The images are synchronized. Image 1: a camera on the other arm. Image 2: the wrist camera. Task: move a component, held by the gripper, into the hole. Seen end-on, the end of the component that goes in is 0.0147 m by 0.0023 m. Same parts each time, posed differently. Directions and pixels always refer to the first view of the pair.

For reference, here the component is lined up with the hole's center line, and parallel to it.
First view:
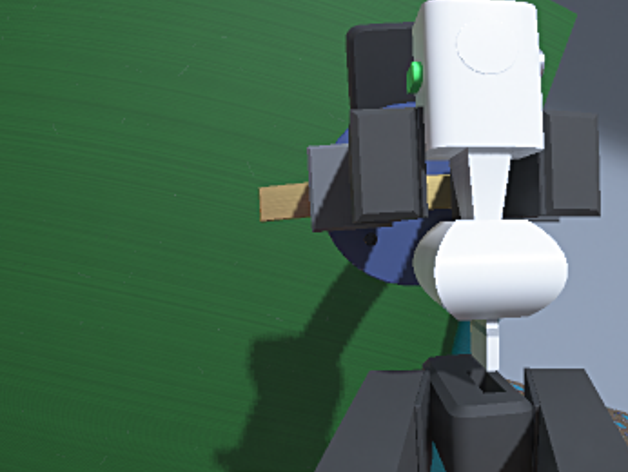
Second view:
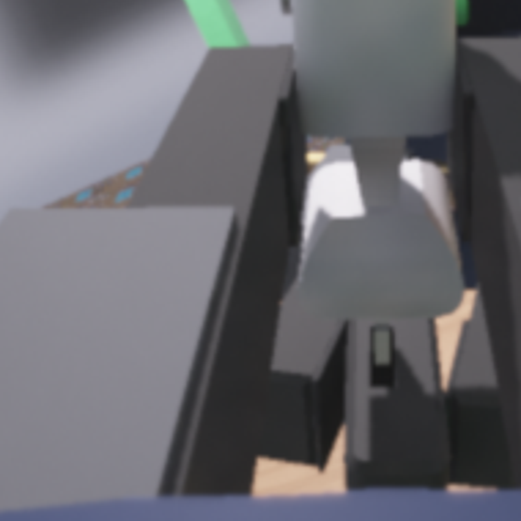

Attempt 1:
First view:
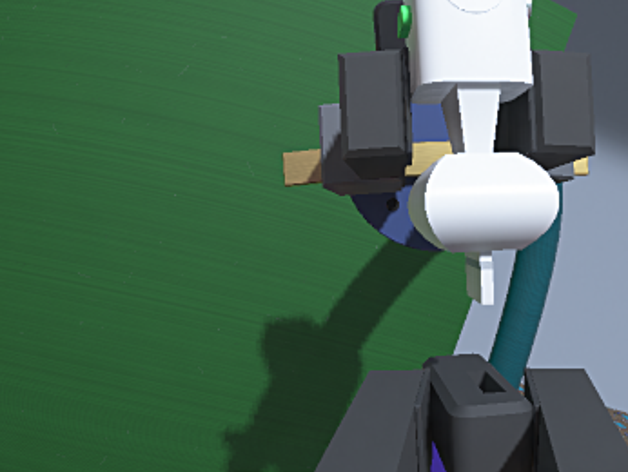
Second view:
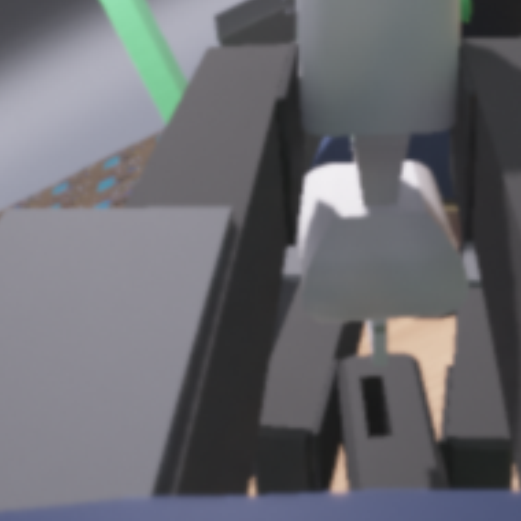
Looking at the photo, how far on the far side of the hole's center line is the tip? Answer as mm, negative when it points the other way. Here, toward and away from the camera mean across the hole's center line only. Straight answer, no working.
2

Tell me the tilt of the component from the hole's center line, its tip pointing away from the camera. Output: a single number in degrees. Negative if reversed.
1.4

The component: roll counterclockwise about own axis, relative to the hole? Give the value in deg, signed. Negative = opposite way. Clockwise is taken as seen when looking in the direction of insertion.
-0.8

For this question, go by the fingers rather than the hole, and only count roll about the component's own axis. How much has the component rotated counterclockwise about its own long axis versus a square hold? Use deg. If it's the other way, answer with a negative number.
4.9

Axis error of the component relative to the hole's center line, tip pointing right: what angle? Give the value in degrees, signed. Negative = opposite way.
0.9
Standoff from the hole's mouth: 17 mm

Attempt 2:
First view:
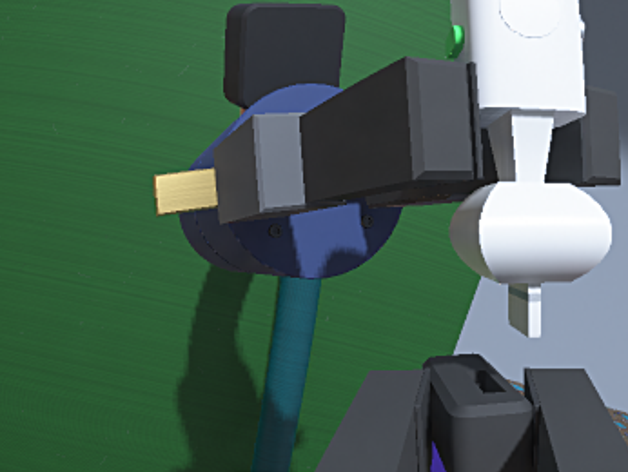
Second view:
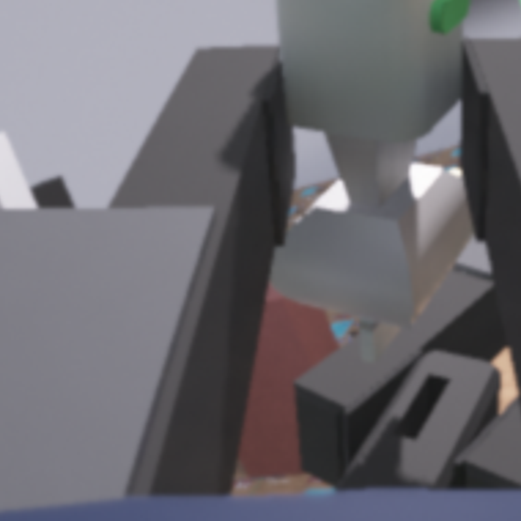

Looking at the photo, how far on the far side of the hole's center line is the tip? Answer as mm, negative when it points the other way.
-1

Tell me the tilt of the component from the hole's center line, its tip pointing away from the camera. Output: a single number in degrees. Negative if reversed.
0.0

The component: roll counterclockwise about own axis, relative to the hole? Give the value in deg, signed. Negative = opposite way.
-1.2

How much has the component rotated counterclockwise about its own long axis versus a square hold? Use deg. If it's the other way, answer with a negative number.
-25.4

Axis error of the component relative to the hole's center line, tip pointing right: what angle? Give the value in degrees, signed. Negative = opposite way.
0.0
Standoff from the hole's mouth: 11 mm

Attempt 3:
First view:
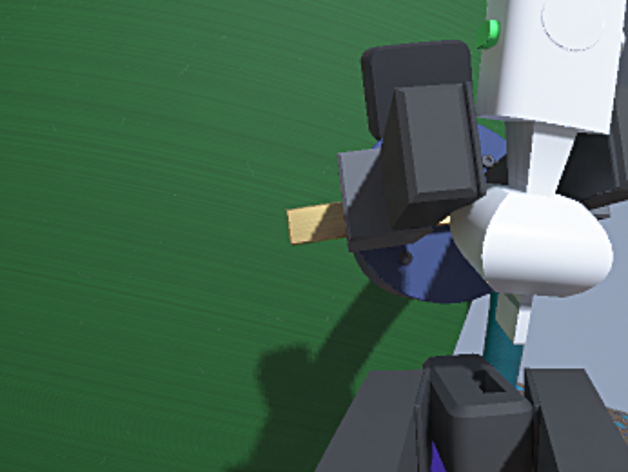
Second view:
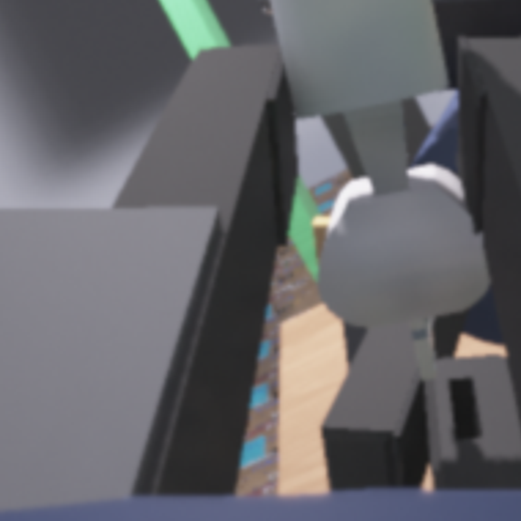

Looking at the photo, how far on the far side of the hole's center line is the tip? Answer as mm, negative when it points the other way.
2

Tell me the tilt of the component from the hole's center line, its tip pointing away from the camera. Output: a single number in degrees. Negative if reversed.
8.1

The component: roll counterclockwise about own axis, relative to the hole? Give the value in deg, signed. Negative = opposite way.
0.0

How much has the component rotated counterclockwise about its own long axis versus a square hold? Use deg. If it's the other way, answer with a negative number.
-1.4

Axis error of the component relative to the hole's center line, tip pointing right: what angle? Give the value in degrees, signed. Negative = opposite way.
-8.9
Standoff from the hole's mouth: 10 mm

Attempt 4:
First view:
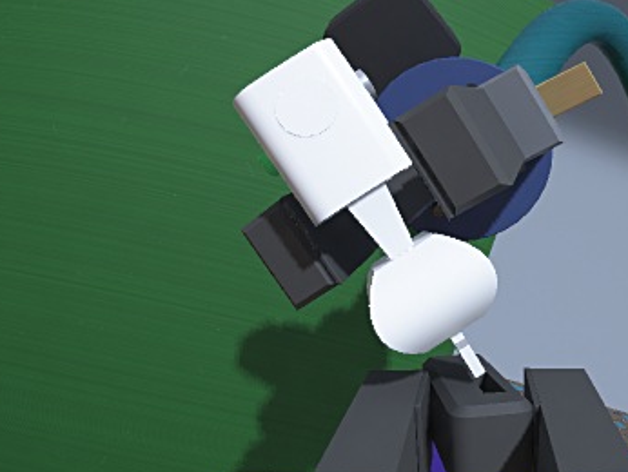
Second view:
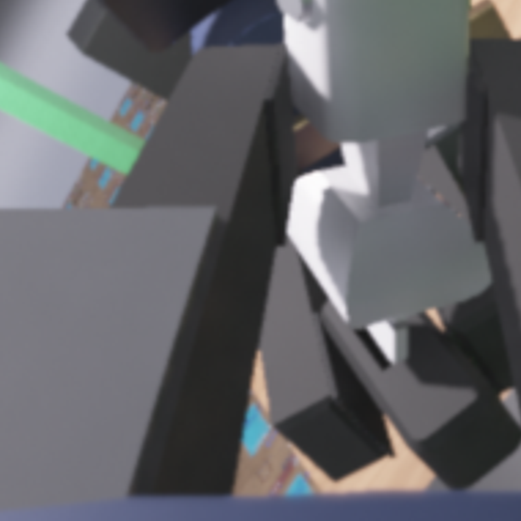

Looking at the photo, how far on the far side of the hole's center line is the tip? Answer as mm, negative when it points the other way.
4

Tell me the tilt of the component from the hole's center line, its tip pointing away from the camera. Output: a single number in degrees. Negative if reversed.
8.1

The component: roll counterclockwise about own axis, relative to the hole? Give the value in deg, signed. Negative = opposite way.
-1.6

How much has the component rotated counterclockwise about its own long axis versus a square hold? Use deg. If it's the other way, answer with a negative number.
22.3

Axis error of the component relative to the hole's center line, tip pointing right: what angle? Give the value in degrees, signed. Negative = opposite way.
28.6
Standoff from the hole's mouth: 2 mm

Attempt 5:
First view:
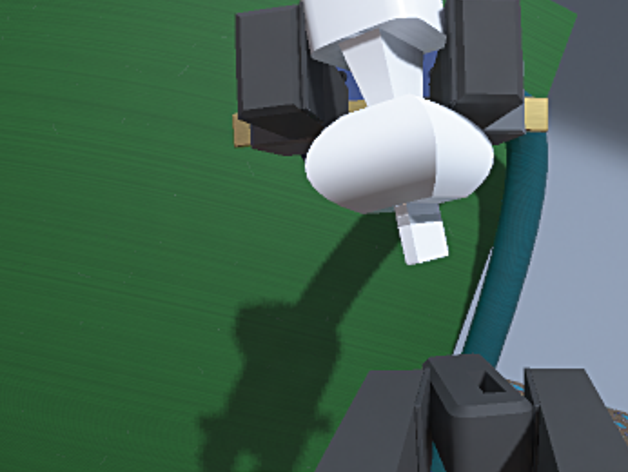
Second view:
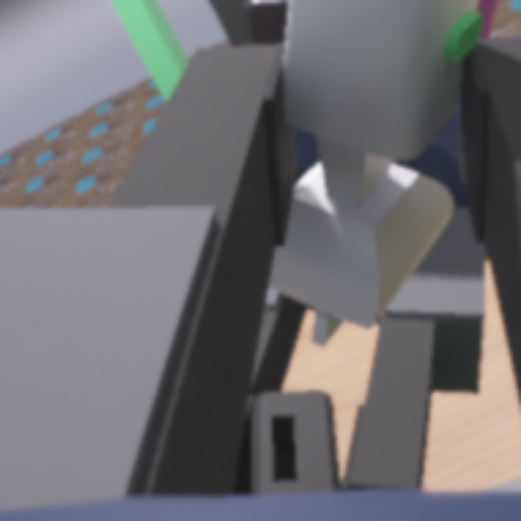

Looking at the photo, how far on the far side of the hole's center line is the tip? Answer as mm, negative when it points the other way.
-7

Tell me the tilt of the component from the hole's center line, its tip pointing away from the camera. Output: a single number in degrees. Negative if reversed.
-1.7

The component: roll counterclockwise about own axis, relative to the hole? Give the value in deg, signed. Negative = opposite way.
-30.8

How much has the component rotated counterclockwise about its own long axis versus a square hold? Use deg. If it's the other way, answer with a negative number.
-25.2

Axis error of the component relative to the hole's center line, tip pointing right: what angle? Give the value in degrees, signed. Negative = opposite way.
9.1
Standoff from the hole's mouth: 26 mm
